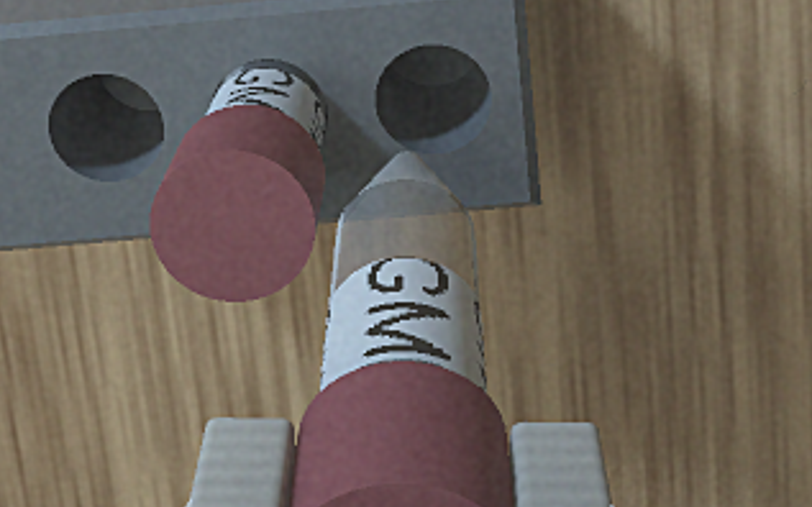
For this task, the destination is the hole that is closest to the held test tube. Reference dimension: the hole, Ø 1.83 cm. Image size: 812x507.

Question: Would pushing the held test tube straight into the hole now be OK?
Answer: No. Tilt the held test tube's rear end 8° toward the viewer, pivoting on its leading end. Shift the held test tube 3.7 mm to the right and 1.3 mm toward the viewer. Then push it straight in.

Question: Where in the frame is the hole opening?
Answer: (433, 99)

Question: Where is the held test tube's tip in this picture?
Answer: (407, 164)

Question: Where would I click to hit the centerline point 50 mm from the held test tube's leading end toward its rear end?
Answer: (402, 460)

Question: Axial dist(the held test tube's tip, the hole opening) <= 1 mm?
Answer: no

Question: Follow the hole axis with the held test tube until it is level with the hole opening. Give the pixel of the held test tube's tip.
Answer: (409, 107)

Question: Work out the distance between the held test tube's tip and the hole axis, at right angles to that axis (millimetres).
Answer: 3.9 mm
